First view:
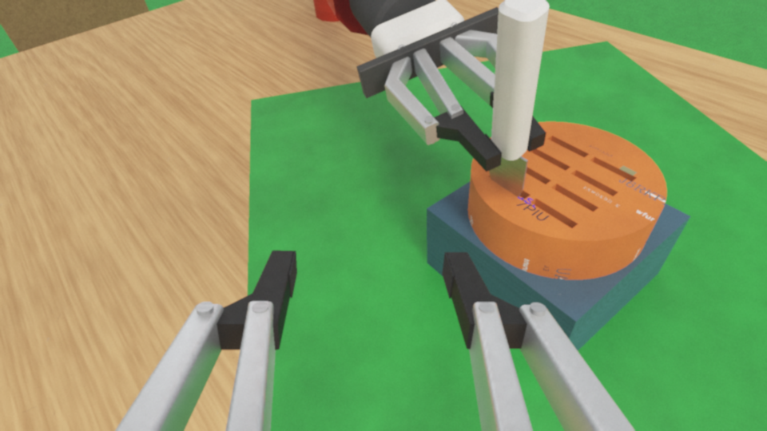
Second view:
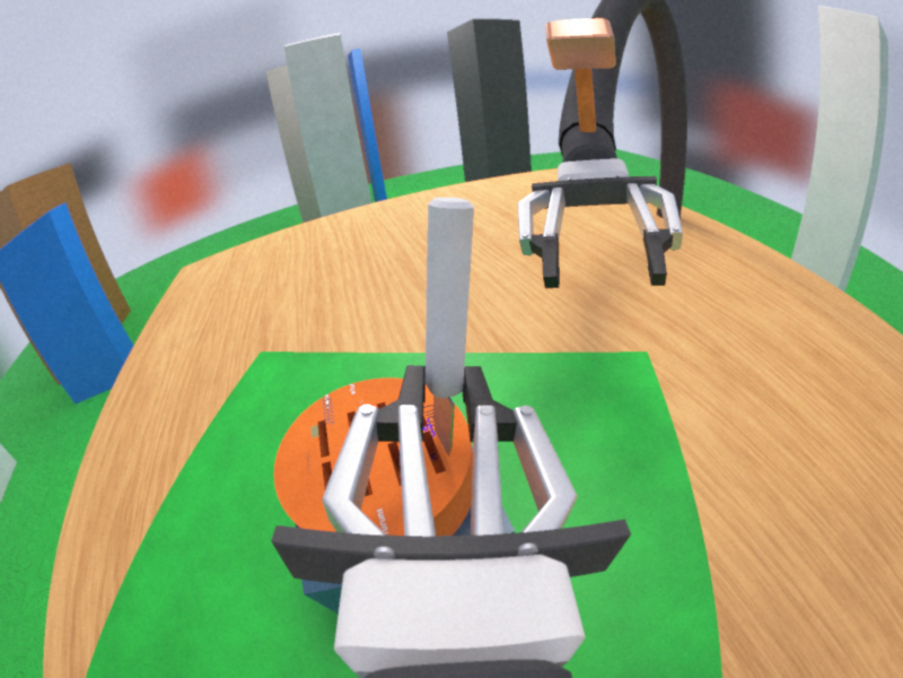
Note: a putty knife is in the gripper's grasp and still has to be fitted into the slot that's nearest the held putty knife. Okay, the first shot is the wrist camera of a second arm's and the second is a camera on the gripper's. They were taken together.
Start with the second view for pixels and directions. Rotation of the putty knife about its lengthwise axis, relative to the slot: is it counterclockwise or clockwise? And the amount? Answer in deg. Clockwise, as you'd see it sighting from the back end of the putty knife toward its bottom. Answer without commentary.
counterclockwise, 3°
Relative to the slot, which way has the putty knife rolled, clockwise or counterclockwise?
counterclockwise
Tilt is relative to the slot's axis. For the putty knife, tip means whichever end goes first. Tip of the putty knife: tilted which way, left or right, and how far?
11° to the left
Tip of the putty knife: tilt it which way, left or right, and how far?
11° to the right
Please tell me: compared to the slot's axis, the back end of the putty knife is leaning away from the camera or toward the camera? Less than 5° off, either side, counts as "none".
away
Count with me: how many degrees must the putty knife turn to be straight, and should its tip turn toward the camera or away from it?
8 degrees, away from the camera.
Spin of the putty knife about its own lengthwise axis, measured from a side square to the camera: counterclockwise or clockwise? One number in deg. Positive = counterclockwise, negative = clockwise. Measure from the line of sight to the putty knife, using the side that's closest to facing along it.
22
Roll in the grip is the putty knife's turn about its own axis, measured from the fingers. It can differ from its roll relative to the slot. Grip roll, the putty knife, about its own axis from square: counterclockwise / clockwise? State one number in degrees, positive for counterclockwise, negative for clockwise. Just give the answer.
19
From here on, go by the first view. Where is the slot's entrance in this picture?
[508, 185]
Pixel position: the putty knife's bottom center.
[504, 188]
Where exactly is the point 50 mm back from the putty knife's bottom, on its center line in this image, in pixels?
[511, 124]
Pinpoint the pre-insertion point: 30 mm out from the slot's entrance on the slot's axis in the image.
[515, 141]
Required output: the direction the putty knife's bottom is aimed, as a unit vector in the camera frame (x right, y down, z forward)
[0.16, 0.54, 0.83]
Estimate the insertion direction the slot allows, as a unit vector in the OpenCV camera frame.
[0.08, 0.71, 0.70]
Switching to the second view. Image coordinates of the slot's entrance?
[432, 451]
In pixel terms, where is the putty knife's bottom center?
[441, 443]
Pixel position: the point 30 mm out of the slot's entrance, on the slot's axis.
[422, 411]
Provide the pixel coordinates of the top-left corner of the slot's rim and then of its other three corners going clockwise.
[420, 433], [429, 430], [446, 470], [436, 474]
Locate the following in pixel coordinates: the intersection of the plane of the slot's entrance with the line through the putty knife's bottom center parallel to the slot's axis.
[442, 445]
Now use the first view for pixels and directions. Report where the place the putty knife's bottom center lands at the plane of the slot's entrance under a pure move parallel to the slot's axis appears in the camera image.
[504, 190]
